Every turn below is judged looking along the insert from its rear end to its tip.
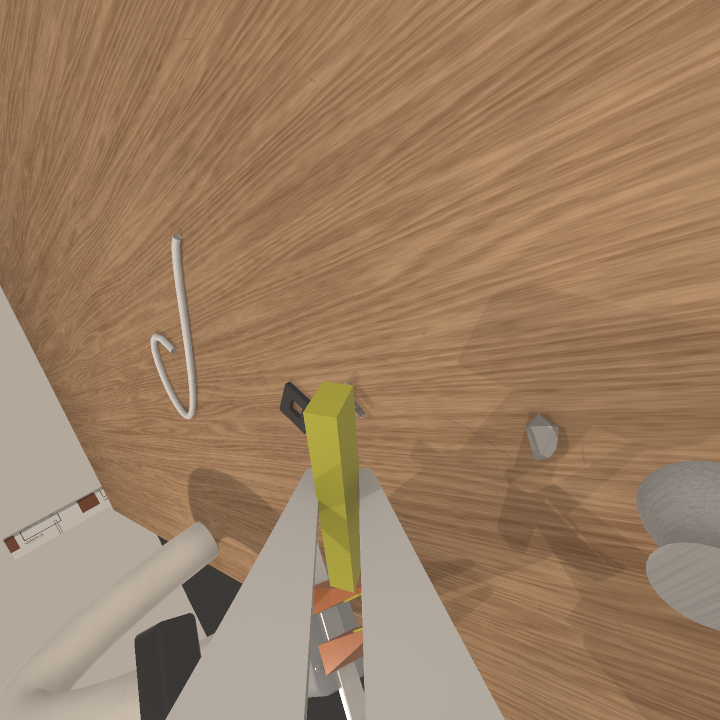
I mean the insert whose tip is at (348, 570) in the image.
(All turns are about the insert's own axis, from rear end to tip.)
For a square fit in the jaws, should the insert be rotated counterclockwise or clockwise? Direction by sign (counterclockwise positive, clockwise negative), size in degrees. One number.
+18
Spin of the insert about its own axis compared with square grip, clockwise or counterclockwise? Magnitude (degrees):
Clockwise, 18 degrees
